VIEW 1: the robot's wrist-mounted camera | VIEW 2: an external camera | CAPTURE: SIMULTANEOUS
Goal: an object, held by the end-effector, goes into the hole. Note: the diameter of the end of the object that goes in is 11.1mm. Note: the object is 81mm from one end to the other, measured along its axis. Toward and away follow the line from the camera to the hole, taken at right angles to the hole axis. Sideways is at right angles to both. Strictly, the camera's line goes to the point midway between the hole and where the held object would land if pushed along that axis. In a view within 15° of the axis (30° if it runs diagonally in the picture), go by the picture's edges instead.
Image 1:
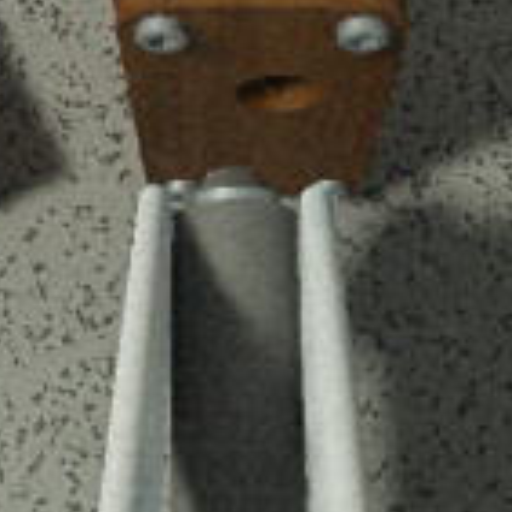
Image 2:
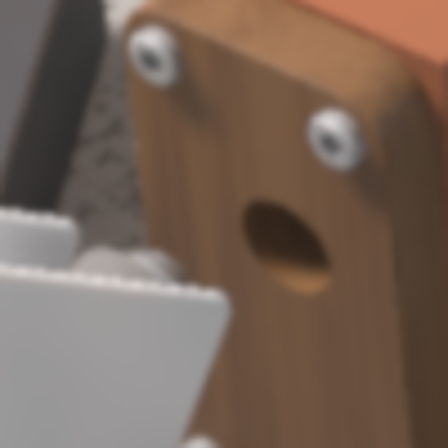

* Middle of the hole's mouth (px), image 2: [286, 245]
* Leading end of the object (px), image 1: [234, 176]
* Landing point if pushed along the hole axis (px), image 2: [240, 214]

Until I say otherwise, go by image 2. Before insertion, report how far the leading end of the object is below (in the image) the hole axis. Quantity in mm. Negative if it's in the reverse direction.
-5.5

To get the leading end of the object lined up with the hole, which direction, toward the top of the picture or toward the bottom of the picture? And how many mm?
5.5 mm down
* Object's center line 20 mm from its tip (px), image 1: [236, 334]
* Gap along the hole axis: 11.7 mm

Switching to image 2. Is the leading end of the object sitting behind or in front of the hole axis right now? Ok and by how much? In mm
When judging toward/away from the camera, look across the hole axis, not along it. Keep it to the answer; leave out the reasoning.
2.3 mm behind

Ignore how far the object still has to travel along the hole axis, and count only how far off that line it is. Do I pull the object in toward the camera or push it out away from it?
Pull it in toward the camera, 2.3 mm.
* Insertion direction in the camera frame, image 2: [0.56, -0.54, 0.63]
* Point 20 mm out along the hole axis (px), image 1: [281, 244]
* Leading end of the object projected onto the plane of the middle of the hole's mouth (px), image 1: [234, 88]
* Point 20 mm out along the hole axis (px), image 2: [161, 362]
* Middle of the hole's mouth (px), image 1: [279, 93]
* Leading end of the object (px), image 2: [168, 281]

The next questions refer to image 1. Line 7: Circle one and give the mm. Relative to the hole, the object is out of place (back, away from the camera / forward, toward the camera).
Forward, toward the camera, 1.5 mm
